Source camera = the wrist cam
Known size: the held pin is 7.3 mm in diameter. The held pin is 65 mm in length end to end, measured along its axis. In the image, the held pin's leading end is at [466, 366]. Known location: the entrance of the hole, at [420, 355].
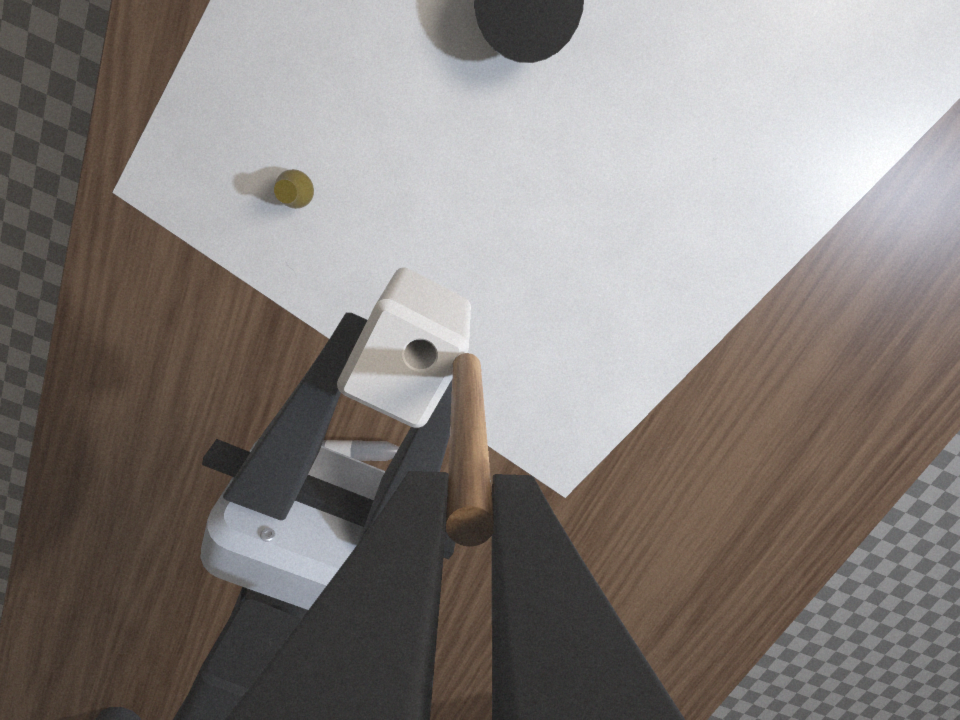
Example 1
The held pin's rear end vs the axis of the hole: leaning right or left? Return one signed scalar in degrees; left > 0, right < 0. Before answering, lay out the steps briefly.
Leading end at [466, 366]
50 mm back along its center line: [469, 471]
If it were straight, that would be at [460, 476]
The difference has a component of 7.3 px right
At about 5.65 px/mm, that's 7.3 / 5.65 = 1.3 mm
Its rear end leans asin(1.3 / 50) = 1° that way, so its leading end points left
=> -1

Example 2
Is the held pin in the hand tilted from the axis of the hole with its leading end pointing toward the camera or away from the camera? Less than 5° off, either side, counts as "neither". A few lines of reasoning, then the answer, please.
If it were straight, the held pin would be seen about 23° from end-on
It's seen about 22° from end-on
Its rear end leans 23 - 22 = 1° toward the camera, so its leading end points away from the camera
=> neither

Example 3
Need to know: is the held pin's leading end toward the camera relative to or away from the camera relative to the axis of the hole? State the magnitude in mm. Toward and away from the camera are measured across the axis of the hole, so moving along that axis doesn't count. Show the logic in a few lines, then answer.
Leading end at [466, 366], hole at [420, 355]
Gap along the axis ≈ 0.3 mm
Pushed straight in, it lands at [466, 365]
Its miss has a component of 3.2 px away from the camera
Scale that way ≈ 3.55 px/mm
Offset = 3.2 / 3.55 = 0.9 mm
=> away, 0.9 mm
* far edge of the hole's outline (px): [418, 369]
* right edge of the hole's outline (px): [436, 357]
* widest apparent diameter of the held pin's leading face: 28 px
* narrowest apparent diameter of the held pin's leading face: 26 px
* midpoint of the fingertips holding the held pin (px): [470, 488]
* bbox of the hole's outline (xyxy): [404, 340, 436, 369]
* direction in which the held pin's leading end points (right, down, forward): [-0.03, -0.36, 0.93]
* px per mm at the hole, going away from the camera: 3.6
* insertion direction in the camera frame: [0.00, -0.38, 0.92]
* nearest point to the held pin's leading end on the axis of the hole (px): [420, 355]
